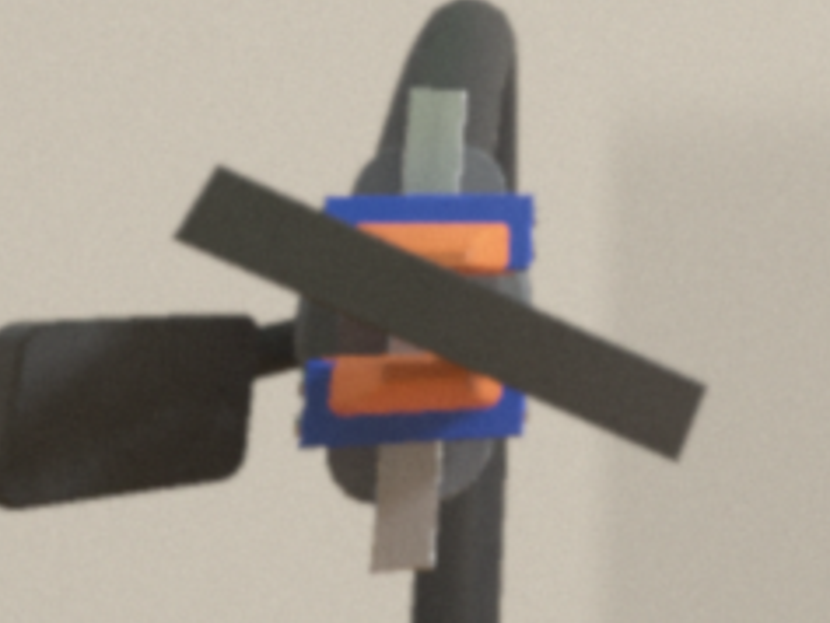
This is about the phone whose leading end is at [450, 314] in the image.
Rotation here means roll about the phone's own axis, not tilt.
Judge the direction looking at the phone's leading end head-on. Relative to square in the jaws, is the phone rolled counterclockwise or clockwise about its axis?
Clockwise

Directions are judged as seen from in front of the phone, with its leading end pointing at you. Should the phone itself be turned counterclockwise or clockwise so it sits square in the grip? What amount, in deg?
Counterclockwise, 24.2°
